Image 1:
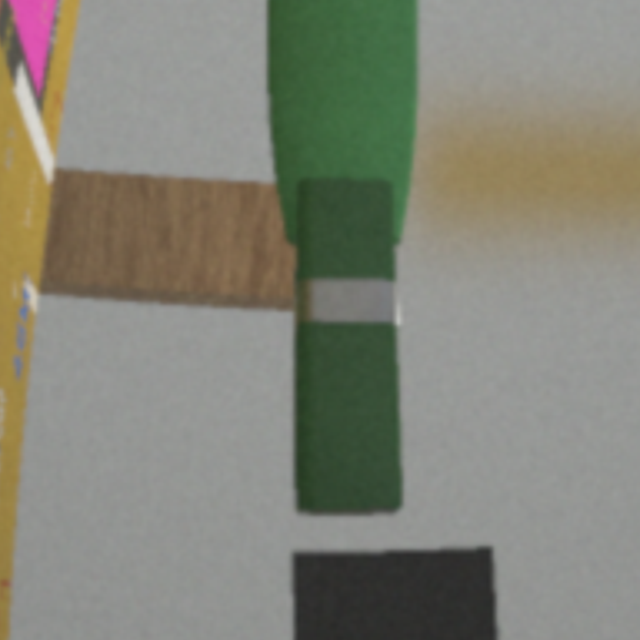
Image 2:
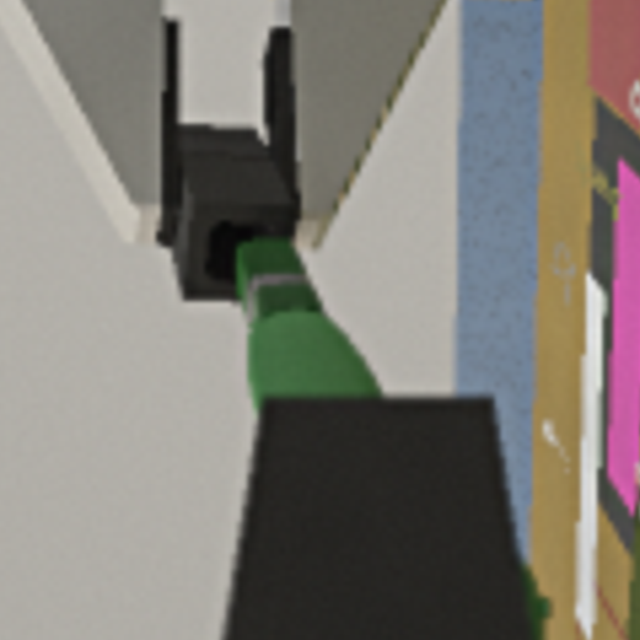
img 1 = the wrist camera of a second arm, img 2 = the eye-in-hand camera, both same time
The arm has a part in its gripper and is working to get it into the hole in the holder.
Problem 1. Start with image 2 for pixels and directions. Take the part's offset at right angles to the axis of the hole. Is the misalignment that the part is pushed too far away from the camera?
Yes

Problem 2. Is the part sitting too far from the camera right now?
Yes

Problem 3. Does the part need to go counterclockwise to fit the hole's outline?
No

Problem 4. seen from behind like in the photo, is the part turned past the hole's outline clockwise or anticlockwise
anticlockwise

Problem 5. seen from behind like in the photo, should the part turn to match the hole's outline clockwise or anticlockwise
clockwise

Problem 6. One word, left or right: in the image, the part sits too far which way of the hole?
right

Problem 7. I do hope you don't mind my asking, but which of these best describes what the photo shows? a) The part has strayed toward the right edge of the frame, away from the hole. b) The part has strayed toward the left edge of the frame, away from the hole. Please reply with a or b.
a

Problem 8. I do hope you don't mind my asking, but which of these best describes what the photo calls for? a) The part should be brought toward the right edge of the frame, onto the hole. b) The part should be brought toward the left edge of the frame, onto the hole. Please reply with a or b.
b
